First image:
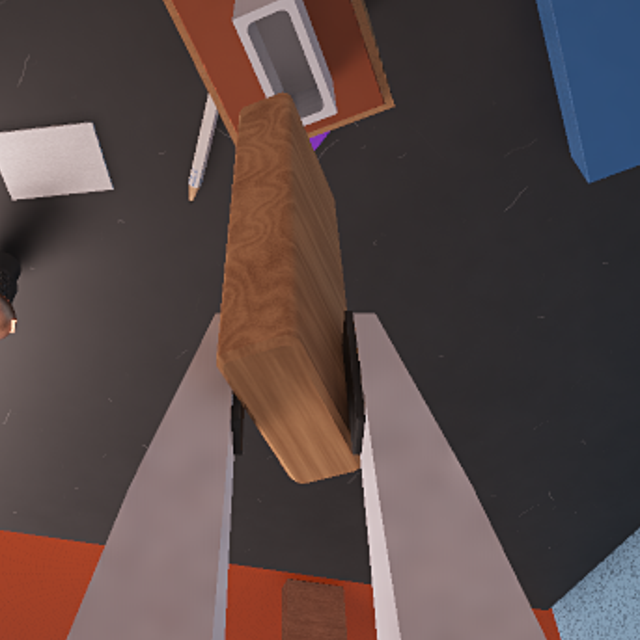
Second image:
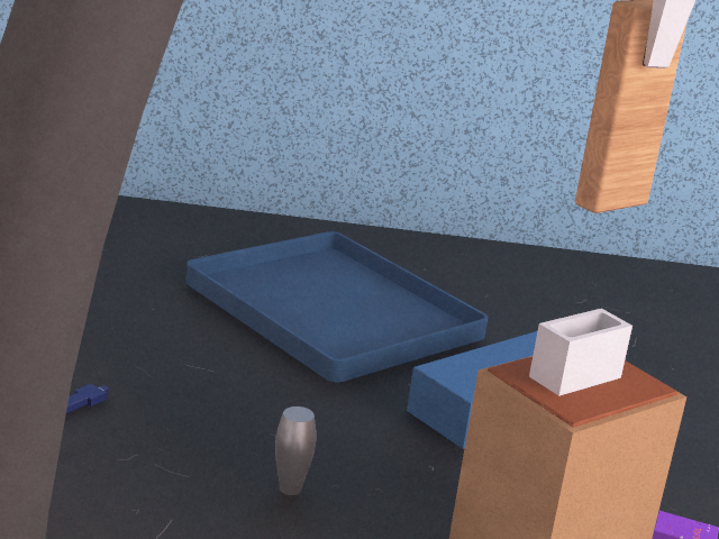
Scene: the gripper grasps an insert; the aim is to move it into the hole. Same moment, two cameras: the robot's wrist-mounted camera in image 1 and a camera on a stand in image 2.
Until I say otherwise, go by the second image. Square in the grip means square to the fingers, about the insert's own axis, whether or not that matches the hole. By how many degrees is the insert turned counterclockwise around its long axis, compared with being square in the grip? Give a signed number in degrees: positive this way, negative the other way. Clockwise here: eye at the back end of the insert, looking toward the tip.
22
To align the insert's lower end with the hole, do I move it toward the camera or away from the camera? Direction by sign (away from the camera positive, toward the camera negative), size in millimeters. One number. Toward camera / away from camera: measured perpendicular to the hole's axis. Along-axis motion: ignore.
0.0
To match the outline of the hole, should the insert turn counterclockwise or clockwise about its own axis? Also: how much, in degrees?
0°
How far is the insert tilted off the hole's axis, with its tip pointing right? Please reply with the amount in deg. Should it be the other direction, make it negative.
0
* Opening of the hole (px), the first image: [286, 68]
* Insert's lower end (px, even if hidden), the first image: [288, 158]
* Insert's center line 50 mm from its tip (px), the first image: [291, 260]
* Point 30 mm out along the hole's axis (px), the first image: [287, 104]
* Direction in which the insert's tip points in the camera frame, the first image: [0.00, -0.66, 0.76]
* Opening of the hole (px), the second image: [586, 324]
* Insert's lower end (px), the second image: [611, 204]
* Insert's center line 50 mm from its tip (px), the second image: [631, 106]
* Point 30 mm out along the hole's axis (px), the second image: [597, 271]
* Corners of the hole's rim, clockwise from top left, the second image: [547, 324], [601, 311], [623, 324], [569, 338]
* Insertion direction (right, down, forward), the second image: [-0.12, 0.91, 0.39]
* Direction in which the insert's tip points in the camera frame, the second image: [-0.11, 0.91, 0.39]
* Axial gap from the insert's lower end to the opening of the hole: 66.0 mm
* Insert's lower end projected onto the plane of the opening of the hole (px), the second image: [586, 324]
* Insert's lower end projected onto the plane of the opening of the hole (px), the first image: [287, 68]
